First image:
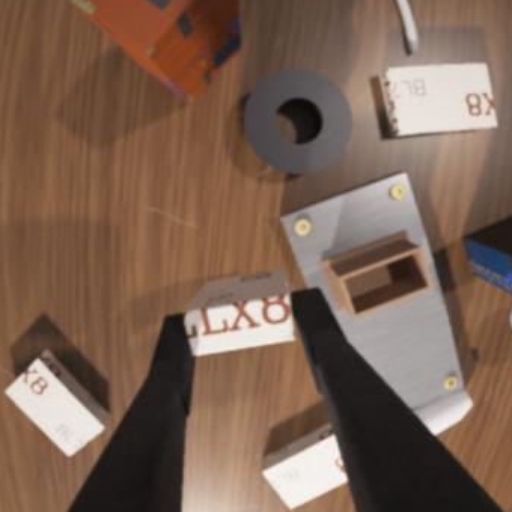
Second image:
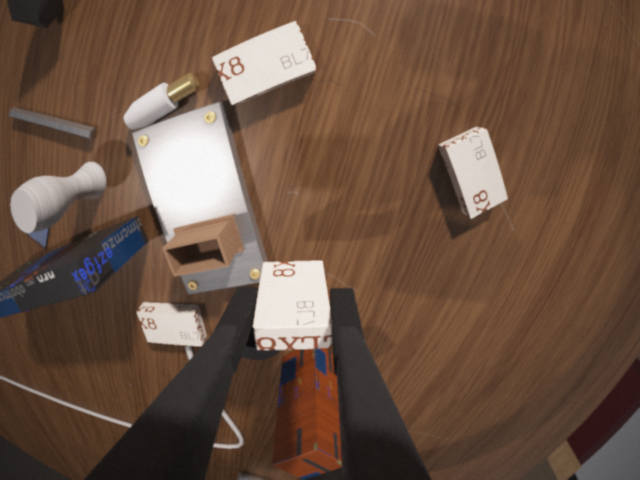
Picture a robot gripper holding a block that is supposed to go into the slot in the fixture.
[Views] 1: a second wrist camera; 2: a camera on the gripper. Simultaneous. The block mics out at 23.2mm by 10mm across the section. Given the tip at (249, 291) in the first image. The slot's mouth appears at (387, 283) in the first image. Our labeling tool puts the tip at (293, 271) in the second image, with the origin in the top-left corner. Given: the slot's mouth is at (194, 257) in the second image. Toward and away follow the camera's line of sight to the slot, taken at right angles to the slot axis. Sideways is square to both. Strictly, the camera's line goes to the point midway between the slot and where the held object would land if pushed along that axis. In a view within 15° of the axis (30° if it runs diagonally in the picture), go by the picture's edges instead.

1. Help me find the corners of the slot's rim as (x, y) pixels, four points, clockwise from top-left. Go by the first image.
(343, 279), (418, 251), (428, 286), (355, 314)
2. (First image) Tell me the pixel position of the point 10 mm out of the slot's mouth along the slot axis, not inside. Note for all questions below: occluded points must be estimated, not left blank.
(396, 291)
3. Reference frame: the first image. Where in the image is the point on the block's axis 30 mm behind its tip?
(241, 316)
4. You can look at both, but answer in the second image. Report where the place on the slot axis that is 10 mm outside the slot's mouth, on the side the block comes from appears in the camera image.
(186, 268)
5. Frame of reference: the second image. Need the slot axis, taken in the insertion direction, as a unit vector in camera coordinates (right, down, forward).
[-0.02, -0.39, 0.92]
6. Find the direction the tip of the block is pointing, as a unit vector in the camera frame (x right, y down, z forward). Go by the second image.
[-0.07, -0.44, 0.89]
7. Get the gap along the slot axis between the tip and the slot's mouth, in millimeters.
2.6 mm
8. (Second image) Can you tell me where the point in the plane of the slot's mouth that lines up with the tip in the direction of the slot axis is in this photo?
(293, 268)
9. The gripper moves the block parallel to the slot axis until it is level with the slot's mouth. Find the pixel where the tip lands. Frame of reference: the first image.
(249, 289)
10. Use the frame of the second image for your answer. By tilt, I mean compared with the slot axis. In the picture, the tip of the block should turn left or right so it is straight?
right
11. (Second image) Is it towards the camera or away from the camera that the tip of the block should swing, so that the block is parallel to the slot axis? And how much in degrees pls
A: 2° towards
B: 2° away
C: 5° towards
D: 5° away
B
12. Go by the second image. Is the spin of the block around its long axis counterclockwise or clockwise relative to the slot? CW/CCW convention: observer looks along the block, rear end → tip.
Clockwise
